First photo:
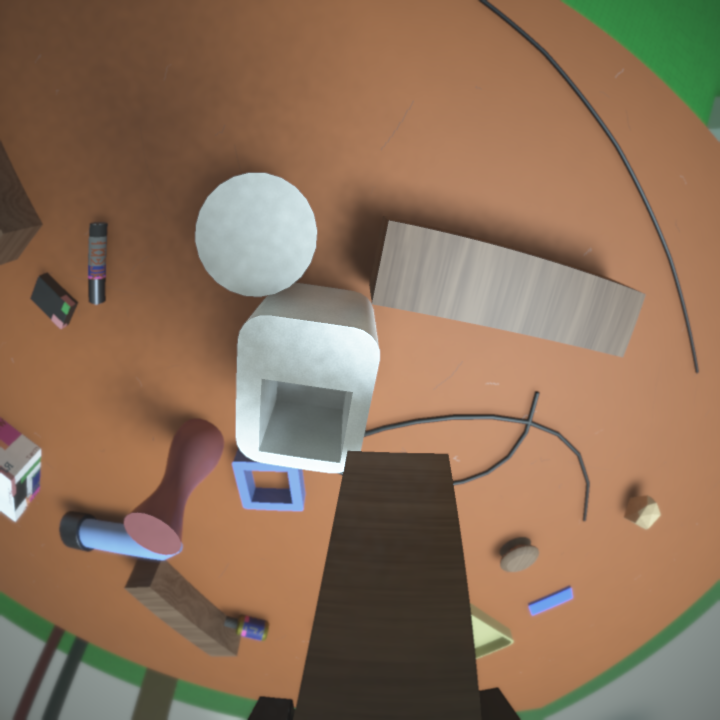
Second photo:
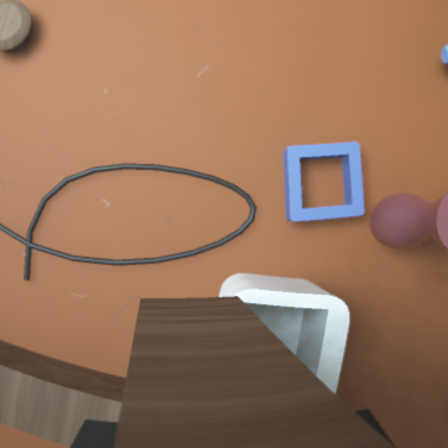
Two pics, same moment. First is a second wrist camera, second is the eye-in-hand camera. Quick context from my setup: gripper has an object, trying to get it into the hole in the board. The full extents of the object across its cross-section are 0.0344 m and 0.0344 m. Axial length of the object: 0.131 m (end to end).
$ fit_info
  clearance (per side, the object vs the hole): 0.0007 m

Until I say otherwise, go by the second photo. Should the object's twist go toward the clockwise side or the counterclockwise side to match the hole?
clockwise
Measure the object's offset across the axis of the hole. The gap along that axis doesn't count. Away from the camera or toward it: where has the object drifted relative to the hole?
Toward it
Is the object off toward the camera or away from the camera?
toward the camera
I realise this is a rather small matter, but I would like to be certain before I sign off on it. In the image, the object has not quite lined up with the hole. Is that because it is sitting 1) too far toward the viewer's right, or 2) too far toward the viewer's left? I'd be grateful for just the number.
2
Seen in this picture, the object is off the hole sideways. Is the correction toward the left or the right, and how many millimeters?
Toward the right, 32.6 mm
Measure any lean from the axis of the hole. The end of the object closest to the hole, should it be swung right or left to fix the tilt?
It should be swung right.
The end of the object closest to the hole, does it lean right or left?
It leans left.
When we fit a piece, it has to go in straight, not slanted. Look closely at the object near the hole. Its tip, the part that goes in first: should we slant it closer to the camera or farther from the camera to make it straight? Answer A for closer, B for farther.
B
